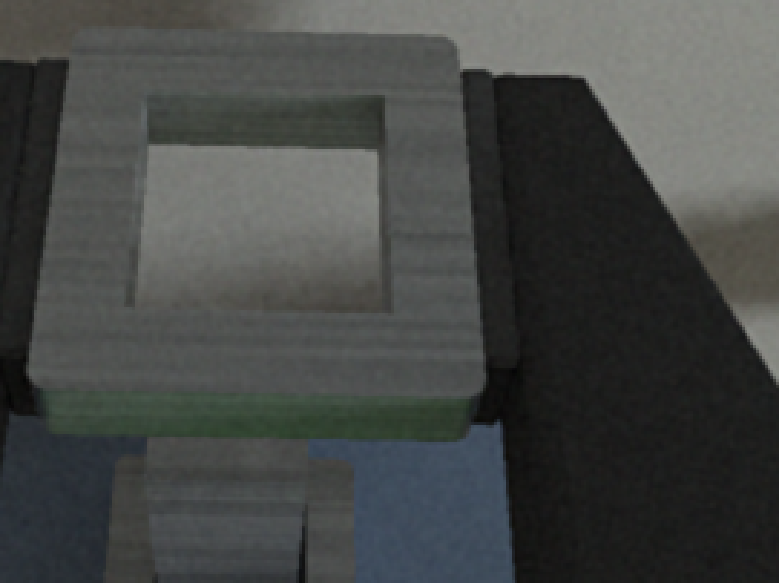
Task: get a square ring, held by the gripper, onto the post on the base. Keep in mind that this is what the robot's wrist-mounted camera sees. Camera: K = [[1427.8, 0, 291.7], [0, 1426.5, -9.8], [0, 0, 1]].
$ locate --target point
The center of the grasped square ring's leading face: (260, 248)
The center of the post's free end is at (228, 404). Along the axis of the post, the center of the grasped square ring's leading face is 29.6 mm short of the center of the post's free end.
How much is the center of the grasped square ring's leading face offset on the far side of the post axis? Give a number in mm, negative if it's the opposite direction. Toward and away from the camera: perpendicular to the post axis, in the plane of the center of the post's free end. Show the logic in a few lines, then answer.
Leading end at (260, 248), post at (228, 404)
Gap along the axis ≈ 29.6 mm
Pushed straight on, it lands at (255, 421)
Its miss has a component of 17.3 px closer to the camera
Scale that way ≈ 11.05 px/mm
Offset = 17.3 / 11.05 = 1.6 mm
Final answer: -1.6

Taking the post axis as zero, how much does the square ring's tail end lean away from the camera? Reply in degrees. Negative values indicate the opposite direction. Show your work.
Leading end at (260, 248)
10 mm back along its center line: (262, 170)
If it were straight, that would be at (262, 170)
The difference has a component of 0.1 px farther from the camera
At about 13.05 px/mm, that's 0.1 / 13.05 = 0.0 mm
Its tail end leans asin(0.0 / 10) = 0° that way
Final answer: 0

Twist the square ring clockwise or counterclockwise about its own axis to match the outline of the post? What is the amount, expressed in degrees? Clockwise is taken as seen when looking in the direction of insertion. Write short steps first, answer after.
Across its leading end, its midline runs from (61, 243) to (458, 252)
Matched to the post, that would run from (61, 243) to (458, 252)
So it's rolled about 0°
Final answer: 0 deg
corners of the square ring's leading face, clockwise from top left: (82, 83), (446, 92), (472, 444), (36, 435)
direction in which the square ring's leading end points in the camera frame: [-0.03, 0.64, 0.77]
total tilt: 0 deg
